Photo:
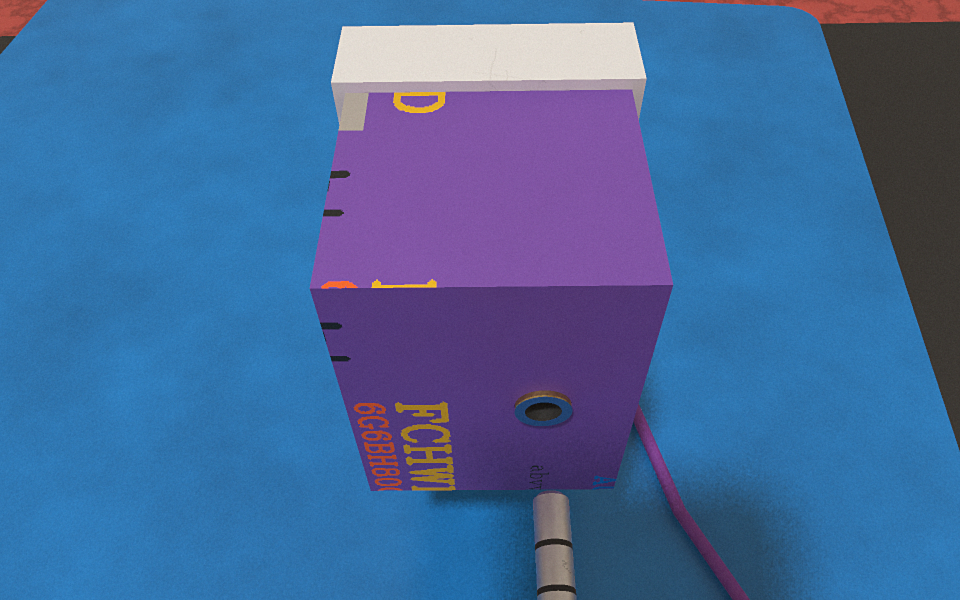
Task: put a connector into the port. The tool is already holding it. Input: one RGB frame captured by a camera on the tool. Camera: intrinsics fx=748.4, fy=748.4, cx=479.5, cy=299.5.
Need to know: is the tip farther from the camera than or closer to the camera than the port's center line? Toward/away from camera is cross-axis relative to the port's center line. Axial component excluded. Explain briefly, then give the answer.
Tip at (550, 495), port at (543, 411)
Gap along the axis ≈ 16.2 mm
Pushed straight in, it lands at (545, 415)
Its miss has a component of 3.9 px farther from the camera
Scale that way ≈ 2.64 px/mm
Offset = 3.9 / 2.64 = 1.5 mm
So: Farther
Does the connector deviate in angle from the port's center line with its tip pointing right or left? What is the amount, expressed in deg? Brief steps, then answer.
Tip at (550, 495)
10 mm back along its center line: (553, 551)
If it were straight, that would be at (553, 551)
The difference has a component of 0.0 px right
At about 5.92 px/mm, that's 0.0 / 5.92 = 0.0 mm
Its tail end leans asin(0.0 / 10) = 0° that way
So: 0°
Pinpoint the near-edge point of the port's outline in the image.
(542, 402)
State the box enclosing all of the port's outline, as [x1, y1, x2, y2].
[524, 402, 561, 420]
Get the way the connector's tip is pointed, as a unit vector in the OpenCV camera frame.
[0.00, -0.78, 0.62]
